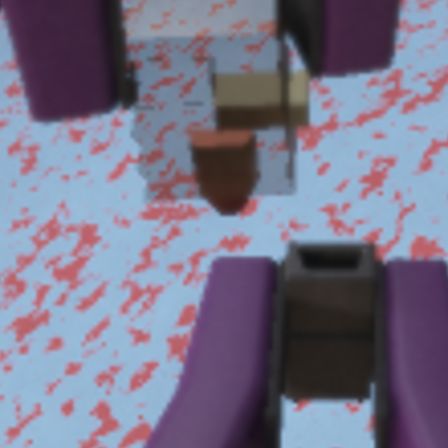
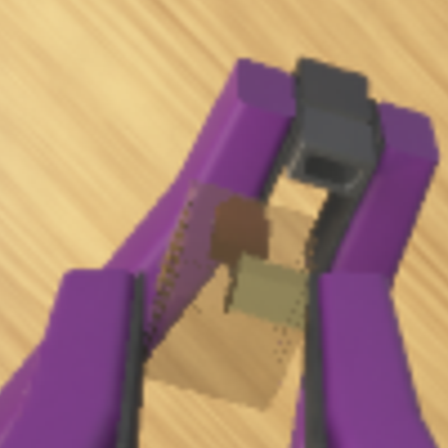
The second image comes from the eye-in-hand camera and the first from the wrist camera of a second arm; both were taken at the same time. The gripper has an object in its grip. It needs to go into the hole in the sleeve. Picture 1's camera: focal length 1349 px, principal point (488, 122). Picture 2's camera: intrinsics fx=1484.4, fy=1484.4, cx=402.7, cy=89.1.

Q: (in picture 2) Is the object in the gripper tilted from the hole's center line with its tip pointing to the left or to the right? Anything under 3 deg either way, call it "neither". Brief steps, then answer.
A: Tip at (243, 203)
20 mm back along its center line: (229, 302)
If it were straight, that would be at (240, 305)
The difference has a component of 10.8 px to the left
At about 8.43 px/mm, that's 10.8 / 8.43 = 1.3 mm
Its back end leans asin(1.3 / 20) = 4° that way, so its tip points to the right
Answer: right
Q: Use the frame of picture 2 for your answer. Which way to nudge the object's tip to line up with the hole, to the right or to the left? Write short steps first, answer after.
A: Tip at (243, 203), hole at (331, 172)
Gap along the axis ≈ 9.5 mm
Pushed straight in, it lands at (244, 160)
Its miss has a component of 86.5 px to the left
Scale that way ≈ 7.34 px/mm
Offset = 86.5 / 7.34 = 11.8 mm
Answer: right
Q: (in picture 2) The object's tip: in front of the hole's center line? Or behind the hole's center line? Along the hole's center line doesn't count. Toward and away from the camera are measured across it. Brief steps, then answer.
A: Picture 2: tip at (243, 203), hole at (331, 172)
Picture 1: tip at (230, 211), hole at (331, 258)
Let g be the gap along the axis, d the offset away from picture 2's camera, and s the offset to the right in picture 2
s ≈ -11.8 mm
In picture 2 it looks 3.3 mm out along the axis: 0.6 g + 0.8 d + 0.04 s = 3.3
In picture 1 it looks 5.4 mm out along the axis: 0.72 g - 0.64 d + 0.25 s = 5.4
Solving: g = 9.5 mm, d = -2.4 mm
Answer: in front
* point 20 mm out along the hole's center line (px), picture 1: (333, 131)
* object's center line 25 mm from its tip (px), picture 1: (206, 34)
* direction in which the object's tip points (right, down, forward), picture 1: [-0.02, 0.79, 0.61]
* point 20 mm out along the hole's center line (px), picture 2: (336, 266)
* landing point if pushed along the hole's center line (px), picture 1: (233, 269)
